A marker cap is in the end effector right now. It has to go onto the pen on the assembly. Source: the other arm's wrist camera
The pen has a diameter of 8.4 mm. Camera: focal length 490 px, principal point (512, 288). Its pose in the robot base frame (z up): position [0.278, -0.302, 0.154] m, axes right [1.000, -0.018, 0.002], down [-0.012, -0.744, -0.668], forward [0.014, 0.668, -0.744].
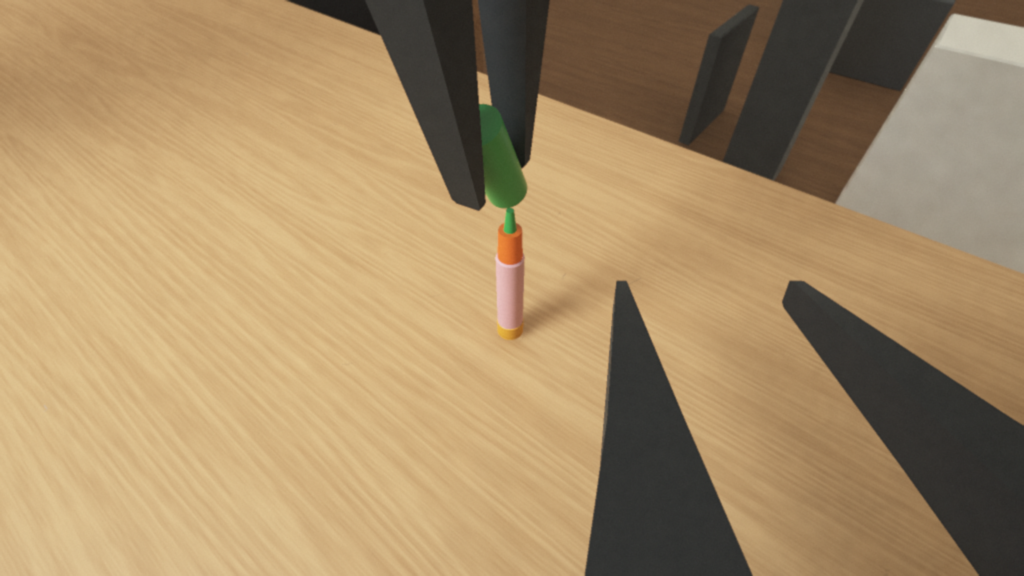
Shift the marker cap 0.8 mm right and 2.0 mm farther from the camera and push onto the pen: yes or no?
No. That move goes the wrong way. Swing the marker cap's top 13 degrees right and 23 degrees farther from the camera, pivoting on its lower end. Shift the marker cap 0.8 mm right and 2.0 mm closer to the camera. Then guide it straight on.
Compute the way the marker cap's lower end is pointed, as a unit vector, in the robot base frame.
[0.24, 0.37, -0.90]
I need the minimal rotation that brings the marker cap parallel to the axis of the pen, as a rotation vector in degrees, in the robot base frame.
[-22, 14, 0]
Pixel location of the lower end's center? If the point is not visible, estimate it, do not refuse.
(507, 190)
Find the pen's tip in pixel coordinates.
(510, 210)
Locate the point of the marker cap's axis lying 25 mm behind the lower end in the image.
(483, 139)
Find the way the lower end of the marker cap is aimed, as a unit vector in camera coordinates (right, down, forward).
[0.23, 0.32, 0.92]
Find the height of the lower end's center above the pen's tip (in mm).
5.8 mm
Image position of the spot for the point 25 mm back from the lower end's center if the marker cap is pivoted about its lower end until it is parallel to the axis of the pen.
(506, 110)
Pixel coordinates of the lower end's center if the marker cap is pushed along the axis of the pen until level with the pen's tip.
(507, 206)
